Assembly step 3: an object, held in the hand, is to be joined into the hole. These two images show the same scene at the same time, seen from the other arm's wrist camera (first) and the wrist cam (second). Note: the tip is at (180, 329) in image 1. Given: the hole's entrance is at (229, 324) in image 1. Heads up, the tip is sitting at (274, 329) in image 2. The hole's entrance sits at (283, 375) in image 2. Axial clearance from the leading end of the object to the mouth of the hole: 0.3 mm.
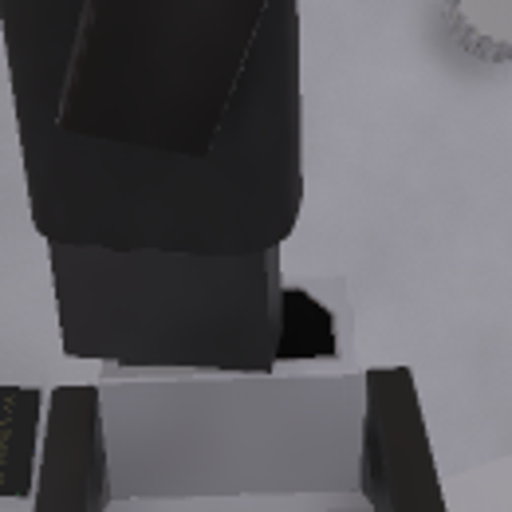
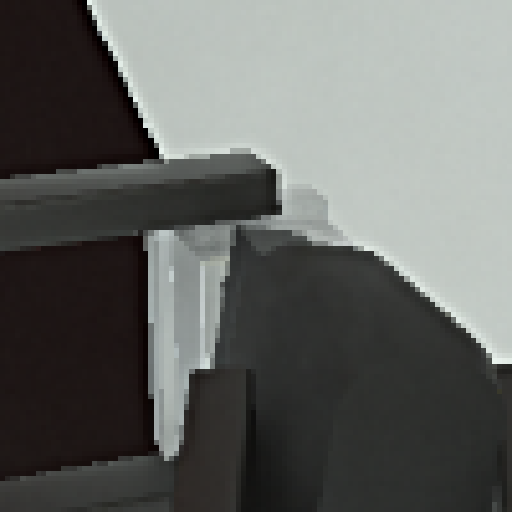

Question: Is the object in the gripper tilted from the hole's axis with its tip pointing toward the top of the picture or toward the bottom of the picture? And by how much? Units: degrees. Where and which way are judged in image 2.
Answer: 0 degrees

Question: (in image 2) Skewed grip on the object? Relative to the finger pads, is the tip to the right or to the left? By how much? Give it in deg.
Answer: Left, 15 degrees

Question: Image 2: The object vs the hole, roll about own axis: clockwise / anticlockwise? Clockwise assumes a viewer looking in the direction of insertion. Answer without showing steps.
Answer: Clockwise

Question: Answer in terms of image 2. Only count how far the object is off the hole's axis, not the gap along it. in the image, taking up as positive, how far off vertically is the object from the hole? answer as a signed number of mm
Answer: +5.6 mm

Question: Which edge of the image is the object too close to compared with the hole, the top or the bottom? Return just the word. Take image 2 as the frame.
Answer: top

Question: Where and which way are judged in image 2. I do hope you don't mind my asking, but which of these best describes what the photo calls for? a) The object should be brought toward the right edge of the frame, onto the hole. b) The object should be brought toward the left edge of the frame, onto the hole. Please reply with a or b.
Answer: a

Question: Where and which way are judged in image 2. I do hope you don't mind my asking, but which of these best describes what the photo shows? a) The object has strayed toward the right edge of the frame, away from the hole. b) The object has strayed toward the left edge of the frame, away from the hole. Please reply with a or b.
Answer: b
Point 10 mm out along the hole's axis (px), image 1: (225, 251)
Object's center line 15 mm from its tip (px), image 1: (170, 218)
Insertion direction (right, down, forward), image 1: [0.03, 0.86, 0.51]
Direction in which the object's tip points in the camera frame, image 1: [0.03, 0.85, 0.53]
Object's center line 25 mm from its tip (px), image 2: (328, 398)
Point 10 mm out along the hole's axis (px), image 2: (305, 402)
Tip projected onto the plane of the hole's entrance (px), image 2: (273, 328)
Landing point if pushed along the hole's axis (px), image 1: (180, 331)
